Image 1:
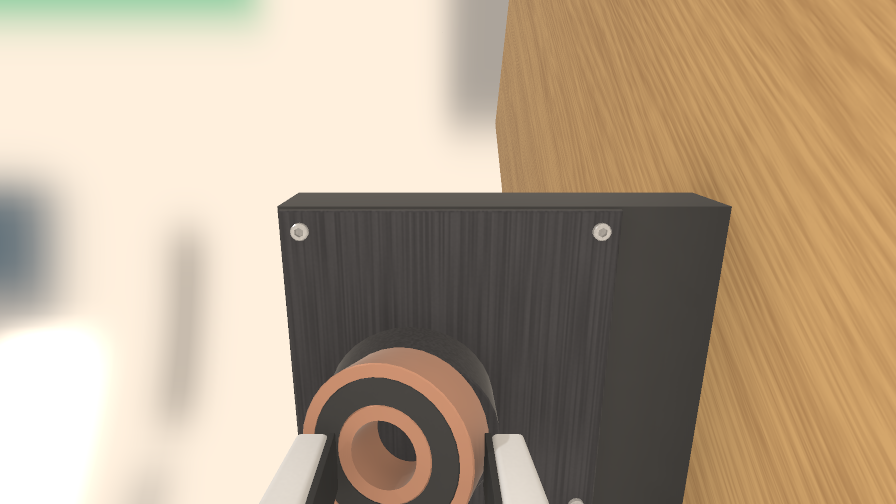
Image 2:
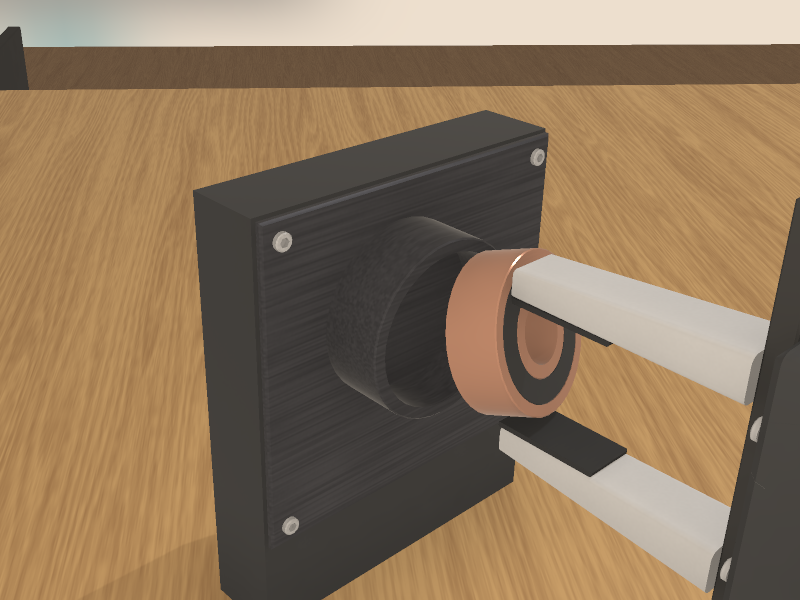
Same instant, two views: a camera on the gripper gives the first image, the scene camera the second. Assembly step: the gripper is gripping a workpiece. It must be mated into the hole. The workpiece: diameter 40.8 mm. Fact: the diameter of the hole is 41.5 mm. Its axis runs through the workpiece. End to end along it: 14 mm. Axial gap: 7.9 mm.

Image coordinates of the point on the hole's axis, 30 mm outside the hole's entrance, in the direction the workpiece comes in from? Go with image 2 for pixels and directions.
[540, 378]

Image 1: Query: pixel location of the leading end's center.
[406, 430]

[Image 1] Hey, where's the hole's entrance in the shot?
[407, 439]

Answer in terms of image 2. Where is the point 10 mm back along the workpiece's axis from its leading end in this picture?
[528, 332]

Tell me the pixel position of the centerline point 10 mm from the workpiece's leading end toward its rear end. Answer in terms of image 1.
[390, 448]

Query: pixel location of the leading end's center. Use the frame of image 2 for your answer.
[493, 332]

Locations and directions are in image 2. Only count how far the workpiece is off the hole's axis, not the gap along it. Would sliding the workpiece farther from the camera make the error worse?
Yes

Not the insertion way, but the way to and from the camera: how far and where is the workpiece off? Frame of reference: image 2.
7 mm too far from the camera

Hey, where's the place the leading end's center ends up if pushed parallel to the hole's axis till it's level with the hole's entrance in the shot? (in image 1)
[408, 411]

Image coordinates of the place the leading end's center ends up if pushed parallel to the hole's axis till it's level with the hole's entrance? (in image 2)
[469, 320]

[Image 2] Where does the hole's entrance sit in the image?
[446, 330]
